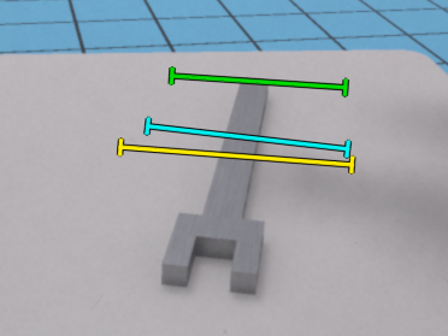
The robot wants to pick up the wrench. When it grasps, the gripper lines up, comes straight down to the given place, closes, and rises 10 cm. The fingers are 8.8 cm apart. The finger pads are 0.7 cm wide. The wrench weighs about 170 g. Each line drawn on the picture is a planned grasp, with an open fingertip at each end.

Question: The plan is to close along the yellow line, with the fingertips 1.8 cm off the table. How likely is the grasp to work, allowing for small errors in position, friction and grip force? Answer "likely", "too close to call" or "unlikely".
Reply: unlikely
